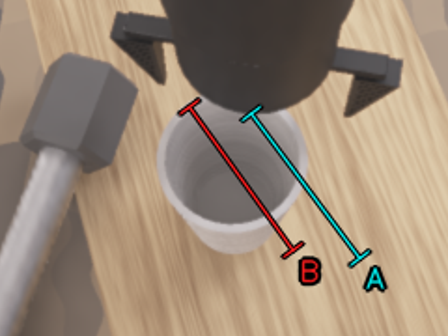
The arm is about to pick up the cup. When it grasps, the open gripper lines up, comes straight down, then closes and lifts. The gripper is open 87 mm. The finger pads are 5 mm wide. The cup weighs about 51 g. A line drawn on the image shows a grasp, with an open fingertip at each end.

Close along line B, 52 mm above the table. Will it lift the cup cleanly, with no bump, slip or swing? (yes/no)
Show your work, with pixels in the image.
Open fingertips: (189, 107) and (292, 250)
Way in: clear.
The fingers overlap it by 31 mm from their tips.
Width at the pads: 67 mm
Once gripped, the pads press on it head-on.
Weight: about 51 g
Center of mass: (233, 187), 4 mm horizontally from the middle of where it's gripped
The pads can hold that.
Answer: yes
